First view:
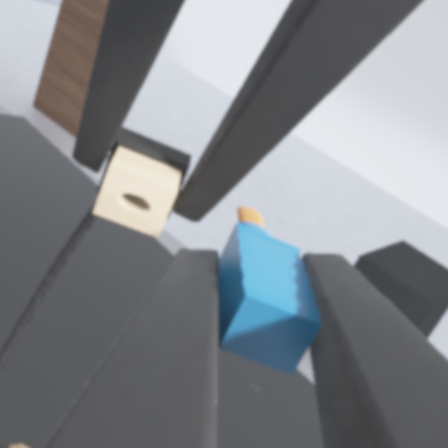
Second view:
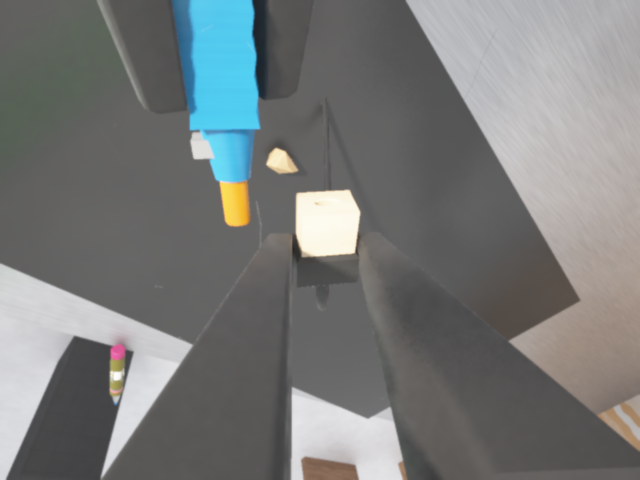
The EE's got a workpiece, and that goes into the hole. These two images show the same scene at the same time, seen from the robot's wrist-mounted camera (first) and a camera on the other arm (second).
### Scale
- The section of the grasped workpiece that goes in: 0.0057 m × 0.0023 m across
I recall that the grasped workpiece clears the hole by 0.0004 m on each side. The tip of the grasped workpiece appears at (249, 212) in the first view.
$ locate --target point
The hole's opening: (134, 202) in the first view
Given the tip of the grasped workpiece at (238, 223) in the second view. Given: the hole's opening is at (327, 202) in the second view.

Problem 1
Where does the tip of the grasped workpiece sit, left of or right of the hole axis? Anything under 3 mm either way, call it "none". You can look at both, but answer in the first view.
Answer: right

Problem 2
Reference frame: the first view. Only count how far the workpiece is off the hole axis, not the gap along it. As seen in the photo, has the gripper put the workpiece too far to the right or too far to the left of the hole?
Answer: It has put it too far to the right.

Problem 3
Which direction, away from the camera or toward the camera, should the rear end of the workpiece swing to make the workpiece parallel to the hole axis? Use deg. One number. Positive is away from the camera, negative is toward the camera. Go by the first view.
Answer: 3.7

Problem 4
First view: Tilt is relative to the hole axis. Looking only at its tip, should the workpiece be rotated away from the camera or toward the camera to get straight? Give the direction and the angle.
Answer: Toward the camera, 3.7°

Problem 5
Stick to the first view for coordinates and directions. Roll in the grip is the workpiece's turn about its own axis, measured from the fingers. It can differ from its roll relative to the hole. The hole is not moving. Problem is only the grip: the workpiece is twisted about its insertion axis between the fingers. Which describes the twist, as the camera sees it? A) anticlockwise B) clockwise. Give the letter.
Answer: B

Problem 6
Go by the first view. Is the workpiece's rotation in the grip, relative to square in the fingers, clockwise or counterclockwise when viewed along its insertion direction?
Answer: Clockwise

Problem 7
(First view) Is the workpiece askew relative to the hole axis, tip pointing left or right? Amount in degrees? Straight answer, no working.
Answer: left, 0.7°
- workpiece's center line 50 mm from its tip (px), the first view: (269, 331)
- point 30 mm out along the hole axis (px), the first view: (111, 270)
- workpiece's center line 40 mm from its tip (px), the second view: (215, 25)
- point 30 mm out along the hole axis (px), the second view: (335, 77)
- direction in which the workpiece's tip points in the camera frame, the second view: [-0.04, 0.74, 0.67]
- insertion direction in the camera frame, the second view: [-0.03, 0.78, 0.62]
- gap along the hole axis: 0 mm
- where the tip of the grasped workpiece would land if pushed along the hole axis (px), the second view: (238, 224)
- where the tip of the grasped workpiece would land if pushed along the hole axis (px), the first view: (249, 211)

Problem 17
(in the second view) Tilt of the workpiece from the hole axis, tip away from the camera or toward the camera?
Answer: away

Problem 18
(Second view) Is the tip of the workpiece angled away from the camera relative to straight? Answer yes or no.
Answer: yes
